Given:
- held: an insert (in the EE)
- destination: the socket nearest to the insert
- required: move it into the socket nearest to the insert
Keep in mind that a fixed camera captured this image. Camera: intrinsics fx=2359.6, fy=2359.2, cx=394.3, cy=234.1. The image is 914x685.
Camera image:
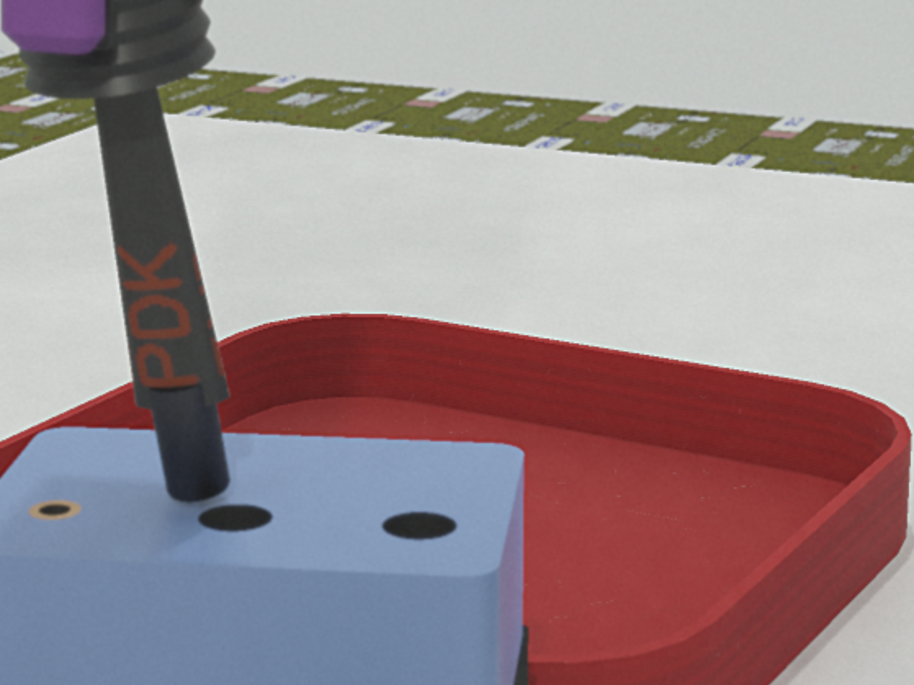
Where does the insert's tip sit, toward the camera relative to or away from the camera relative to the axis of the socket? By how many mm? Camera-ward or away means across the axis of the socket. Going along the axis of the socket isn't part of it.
Away, 6 mm
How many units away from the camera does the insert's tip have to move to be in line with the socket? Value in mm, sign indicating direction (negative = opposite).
-6
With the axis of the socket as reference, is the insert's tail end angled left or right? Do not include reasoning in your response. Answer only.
Left
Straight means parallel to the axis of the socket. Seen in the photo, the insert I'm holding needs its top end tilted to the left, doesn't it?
No
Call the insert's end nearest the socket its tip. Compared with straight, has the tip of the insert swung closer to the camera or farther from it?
farther
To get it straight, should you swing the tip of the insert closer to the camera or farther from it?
closer
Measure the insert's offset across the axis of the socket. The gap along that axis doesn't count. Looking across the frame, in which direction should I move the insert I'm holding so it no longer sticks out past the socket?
To the right.
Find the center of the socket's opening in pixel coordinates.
(235, 517)
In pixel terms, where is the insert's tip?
(199, 487)
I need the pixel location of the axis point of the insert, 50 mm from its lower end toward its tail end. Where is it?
(128, 110)
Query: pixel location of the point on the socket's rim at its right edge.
(272, 516)
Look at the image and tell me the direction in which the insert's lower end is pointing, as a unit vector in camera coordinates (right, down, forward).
[0.13, 0.92, 0.37]
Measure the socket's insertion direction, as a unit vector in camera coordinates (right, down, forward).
[0.01, 0.97, 0.26]
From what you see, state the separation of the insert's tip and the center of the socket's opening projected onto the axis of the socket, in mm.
2 mm
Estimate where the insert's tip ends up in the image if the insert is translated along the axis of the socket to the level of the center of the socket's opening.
(199, 500)
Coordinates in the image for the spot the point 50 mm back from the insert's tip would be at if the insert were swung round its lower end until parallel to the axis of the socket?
(187, 93)
